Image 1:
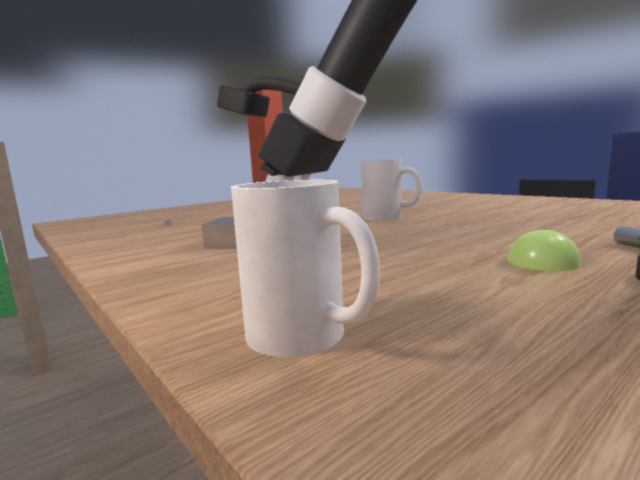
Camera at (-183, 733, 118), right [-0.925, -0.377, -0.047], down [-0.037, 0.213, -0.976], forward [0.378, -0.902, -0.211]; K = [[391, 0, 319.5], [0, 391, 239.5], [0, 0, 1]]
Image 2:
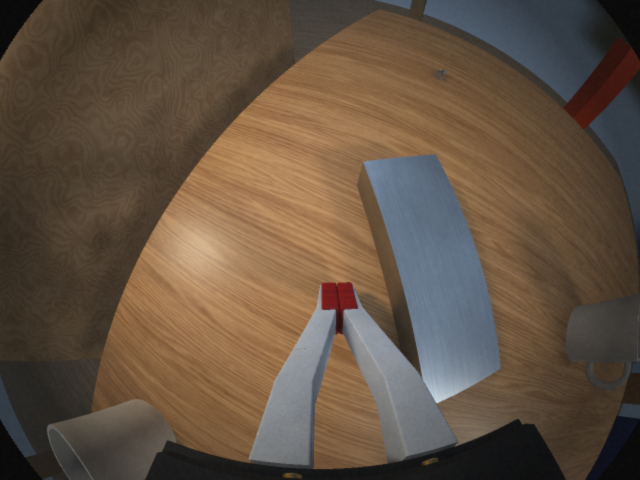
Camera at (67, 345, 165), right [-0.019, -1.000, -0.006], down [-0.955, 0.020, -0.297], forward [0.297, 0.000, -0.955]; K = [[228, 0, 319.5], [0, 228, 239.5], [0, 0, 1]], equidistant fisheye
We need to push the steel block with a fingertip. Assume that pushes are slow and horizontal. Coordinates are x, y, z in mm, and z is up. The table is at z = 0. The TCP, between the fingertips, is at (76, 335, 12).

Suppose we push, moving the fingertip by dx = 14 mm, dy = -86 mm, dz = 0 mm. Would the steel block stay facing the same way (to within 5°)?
Yes
